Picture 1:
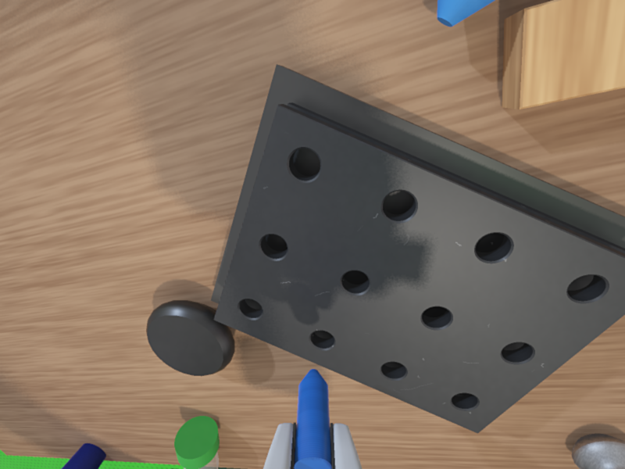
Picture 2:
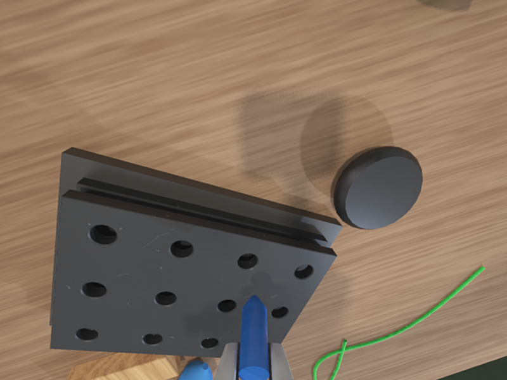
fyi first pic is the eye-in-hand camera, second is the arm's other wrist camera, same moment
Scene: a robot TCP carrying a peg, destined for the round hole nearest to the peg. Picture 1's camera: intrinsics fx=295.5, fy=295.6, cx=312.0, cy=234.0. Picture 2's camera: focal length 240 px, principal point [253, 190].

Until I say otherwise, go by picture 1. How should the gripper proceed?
Swing the peg's tail end 10° to the left, pivoting on its tip. Shift the peg 1 mm to the right and 4 mm further from the camera. Then slide it straight in.
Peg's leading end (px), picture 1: [313, 372]
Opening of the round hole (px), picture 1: [322, 340]
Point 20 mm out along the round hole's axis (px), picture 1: [314, 377]
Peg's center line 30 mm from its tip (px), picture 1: [313, 455]
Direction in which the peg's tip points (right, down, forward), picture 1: [0.01, -0.44, 0.90]
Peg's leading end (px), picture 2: [254, 297]
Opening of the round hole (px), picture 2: [247, 262]
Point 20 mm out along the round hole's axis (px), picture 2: [253, 291]
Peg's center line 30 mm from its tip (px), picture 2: [253, 365]
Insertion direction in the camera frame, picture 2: [-0.16, -0.44, 0.88]
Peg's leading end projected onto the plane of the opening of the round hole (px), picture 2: [248, 267]
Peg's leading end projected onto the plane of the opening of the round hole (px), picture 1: [321, 334]
